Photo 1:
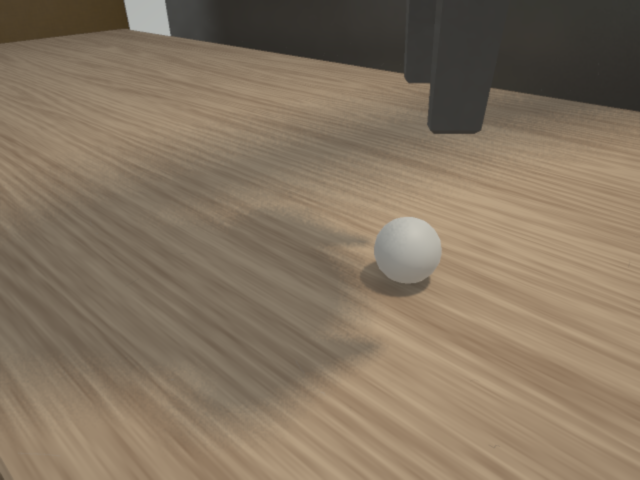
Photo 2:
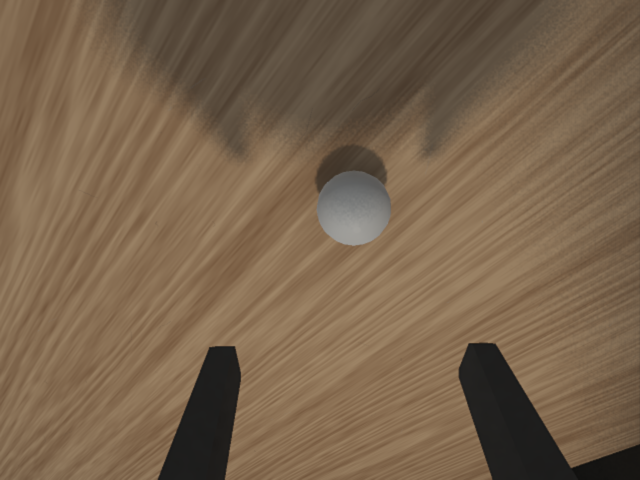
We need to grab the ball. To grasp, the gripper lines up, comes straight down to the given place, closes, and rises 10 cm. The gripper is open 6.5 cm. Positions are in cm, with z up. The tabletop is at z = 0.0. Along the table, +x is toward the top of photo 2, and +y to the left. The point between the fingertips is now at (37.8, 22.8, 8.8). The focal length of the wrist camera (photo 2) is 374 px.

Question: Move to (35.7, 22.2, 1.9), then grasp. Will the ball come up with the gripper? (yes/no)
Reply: no

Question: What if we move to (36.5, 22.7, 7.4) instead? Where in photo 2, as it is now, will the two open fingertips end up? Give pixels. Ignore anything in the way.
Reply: (252, 345) and (443, 343)

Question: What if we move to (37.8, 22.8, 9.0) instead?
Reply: (237, 364) and (465, 361)
